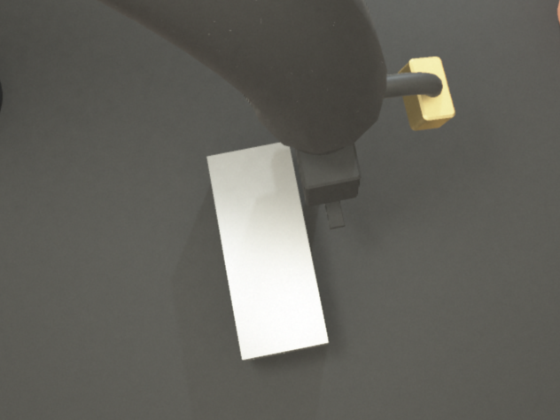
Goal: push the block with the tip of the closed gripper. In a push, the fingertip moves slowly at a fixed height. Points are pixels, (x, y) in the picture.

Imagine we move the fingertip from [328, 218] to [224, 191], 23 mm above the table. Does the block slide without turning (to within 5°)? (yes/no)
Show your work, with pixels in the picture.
In the picture, it goes mostly left.
The center of mass is at [268, 251].
The push's line passes above the center of mass.
Pushing left, above the center of mass, turns it counterclockwise.
Answer: no
